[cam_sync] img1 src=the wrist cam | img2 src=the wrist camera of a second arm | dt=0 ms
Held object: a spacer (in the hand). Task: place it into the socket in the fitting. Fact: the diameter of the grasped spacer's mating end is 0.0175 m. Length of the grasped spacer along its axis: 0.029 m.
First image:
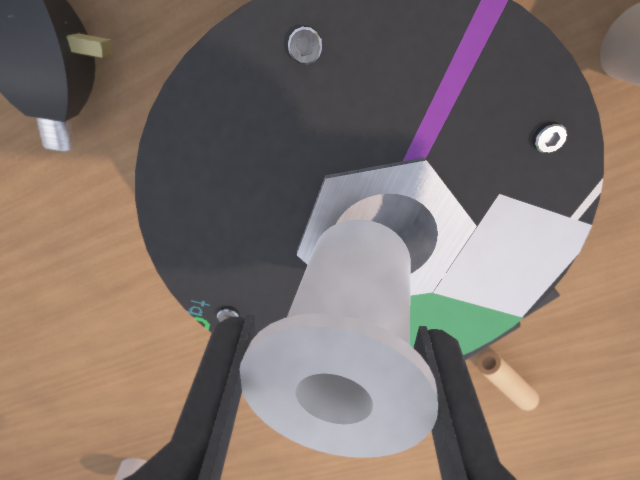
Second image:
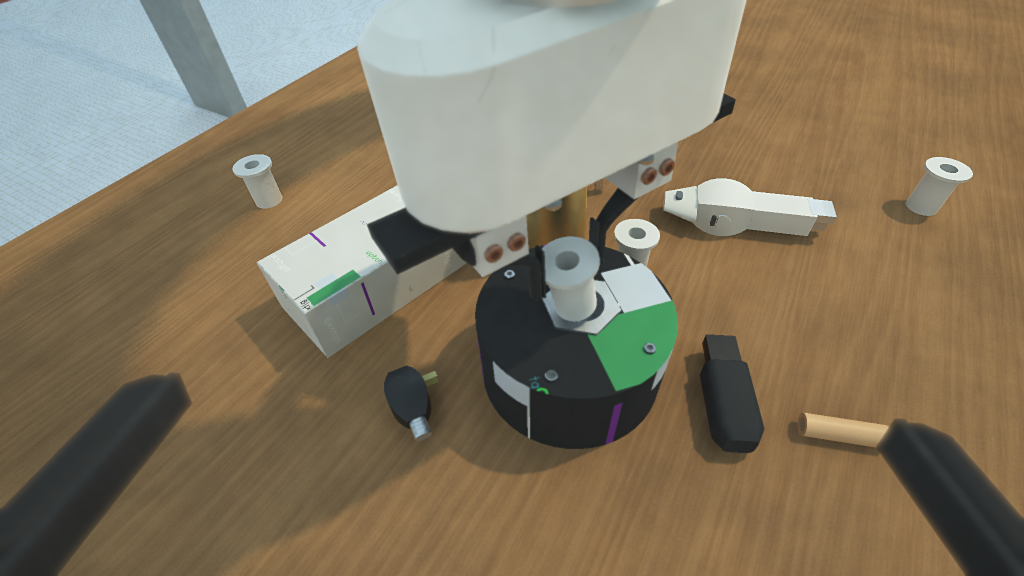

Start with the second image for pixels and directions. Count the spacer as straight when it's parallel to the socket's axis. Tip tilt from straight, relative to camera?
7° away from the camera.
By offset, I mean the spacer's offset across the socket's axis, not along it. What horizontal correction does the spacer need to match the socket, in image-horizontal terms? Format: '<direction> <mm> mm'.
right 2.4 mm
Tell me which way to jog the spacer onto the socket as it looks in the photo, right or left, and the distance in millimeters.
Right, 2.4 millimeters
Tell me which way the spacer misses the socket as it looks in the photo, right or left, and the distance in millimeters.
Left, 2.4 millimeters
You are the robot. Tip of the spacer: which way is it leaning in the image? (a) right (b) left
a
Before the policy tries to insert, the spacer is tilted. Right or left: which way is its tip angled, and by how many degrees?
Right, 9 degrees
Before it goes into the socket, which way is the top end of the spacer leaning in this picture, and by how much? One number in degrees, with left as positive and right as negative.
9°
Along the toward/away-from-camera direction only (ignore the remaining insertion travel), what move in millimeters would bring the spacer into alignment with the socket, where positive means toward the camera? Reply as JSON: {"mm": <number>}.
{"mm": -4.3}
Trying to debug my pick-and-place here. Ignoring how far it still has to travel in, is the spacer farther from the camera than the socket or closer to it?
Closer
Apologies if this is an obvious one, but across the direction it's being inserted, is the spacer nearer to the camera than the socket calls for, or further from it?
nearer
